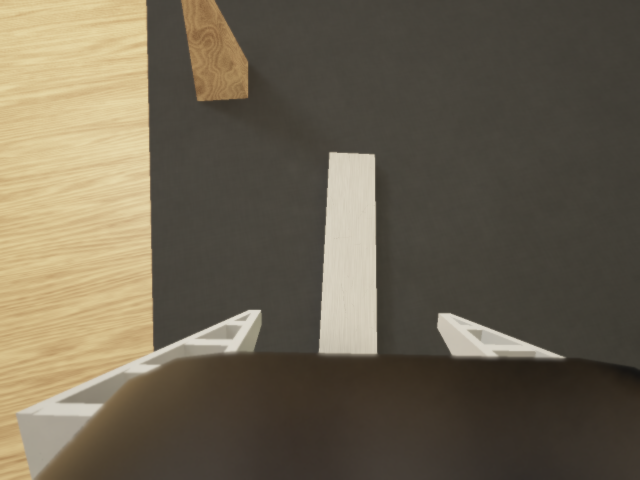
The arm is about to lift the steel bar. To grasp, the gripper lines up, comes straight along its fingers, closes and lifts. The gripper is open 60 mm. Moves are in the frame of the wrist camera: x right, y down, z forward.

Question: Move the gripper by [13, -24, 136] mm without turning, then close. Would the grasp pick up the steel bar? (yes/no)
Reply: yes

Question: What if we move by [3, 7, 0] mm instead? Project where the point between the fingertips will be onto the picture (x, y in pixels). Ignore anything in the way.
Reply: [359, 340]

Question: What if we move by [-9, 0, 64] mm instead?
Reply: [321, 289]

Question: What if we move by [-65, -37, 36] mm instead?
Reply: [199, 216]

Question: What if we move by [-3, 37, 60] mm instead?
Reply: [333, 360]
